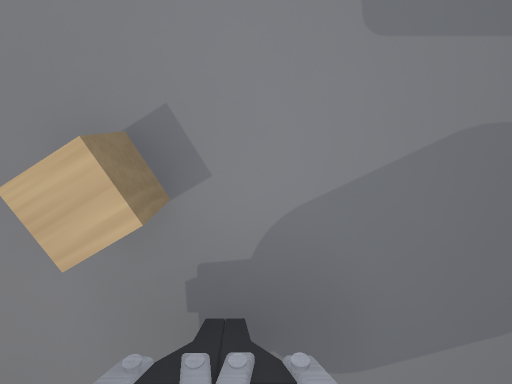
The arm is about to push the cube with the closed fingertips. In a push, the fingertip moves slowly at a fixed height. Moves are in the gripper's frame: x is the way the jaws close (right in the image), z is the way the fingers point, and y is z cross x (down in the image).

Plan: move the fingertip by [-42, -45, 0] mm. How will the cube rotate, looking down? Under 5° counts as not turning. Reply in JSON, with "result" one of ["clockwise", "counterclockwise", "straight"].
{"result": "clockwise"}
